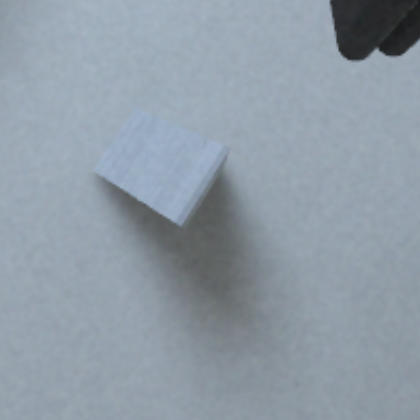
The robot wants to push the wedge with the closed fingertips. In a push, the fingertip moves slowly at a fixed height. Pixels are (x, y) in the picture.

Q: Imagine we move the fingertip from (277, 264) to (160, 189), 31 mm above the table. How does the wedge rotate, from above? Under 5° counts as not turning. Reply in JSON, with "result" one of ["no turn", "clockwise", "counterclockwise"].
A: {"result": "clockwise"}

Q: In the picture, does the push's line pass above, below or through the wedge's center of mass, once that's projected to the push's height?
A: Below it
